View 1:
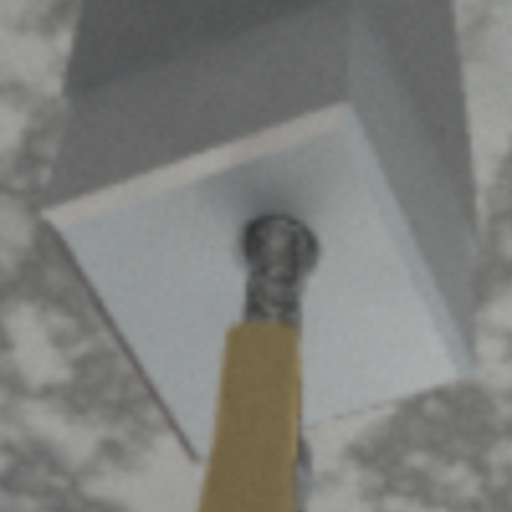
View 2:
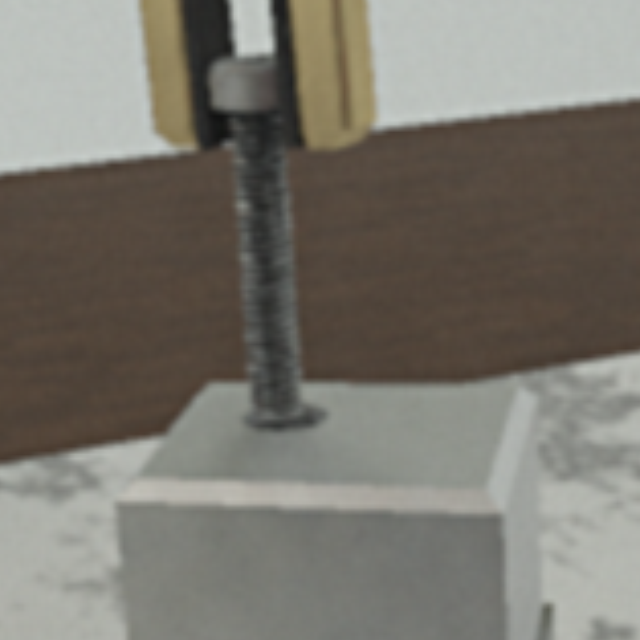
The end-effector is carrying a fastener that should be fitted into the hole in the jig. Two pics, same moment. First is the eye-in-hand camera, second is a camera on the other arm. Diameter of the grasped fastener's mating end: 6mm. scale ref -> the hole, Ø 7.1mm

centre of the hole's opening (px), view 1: (275,251)
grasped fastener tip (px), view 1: (279,240)
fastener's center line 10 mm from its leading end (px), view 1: (274,296)
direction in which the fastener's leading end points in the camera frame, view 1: [0.00, -0.59, 0.81]
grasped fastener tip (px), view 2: (276,412)
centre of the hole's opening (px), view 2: (285,417)
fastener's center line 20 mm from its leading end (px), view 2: (265,237)
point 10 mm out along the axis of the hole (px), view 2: (280,329)
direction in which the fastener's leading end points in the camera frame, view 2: [0.11, 0.96, 0.26]
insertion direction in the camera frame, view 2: [0.10, 0.96, 0.26]
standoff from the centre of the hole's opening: 0 mm
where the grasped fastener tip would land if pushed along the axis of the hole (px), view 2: (276,414)
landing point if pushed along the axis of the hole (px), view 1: (279,240)
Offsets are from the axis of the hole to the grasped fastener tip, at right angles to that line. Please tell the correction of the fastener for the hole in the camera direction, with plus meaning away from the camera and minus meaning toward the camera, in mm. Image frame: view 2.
-1 mm
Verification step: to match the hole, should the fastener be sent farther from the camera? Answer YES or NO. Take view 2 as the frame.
NO
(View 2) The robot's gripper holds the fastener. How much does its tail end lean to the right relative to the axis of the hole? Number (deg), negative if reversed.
0
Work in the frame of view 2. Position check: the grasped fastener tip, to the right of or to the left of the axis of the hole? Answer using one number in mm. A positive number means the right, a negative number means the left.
-1
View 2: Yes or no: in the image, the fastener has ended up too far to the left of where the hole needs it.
Yes
